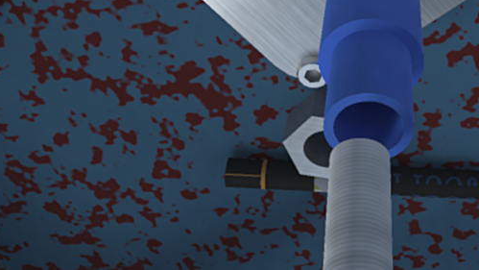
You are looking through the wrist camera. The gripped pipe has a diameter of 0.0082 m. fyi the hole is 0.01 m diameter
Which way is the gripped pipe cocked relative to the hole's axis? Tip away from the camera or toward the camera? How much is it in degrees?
4° toward

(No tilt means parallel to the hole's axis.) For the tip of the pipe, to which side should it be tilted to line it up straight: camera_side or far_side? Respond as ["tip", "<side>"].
["tip", "far_side"]

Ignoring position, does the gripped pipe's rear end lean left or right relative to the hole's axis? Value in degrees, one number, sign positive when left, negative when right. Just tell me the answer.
-1

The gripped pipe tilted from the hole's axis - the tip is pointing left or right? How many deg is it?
1° left

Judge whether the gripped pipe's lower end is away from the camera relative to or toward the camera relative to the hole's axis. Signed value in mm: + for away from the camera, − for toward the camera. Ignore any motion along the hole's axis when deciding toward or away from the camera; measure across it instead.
+1
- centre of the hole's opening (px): (368, 128)
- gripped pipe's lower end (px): (360, 158)
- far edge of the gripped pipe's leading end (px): (359, 178)
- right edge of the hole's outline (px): (404, 129)
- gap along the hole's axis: 5 mm
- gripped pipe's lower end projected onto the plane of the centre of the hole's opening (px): (361, 134)
